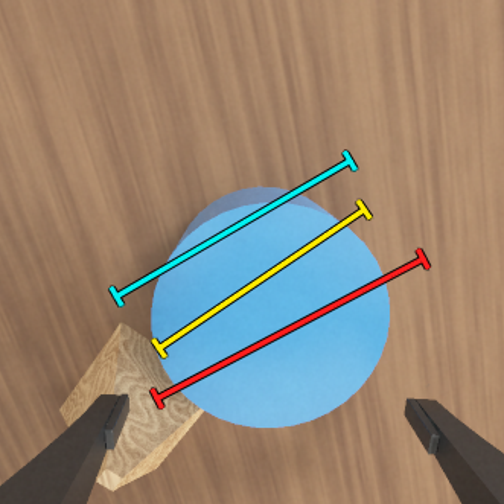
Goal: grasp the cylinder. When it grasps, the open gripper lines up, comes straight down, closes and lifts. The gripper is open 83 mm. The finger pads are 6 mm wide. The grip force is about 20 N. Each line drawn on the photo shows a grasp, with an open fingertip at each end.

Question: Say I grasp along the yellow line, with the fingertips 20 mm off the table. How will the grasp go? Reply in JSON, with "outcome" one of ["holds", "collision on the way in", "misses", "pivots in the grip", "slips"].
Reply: {"outcome": "holds"}
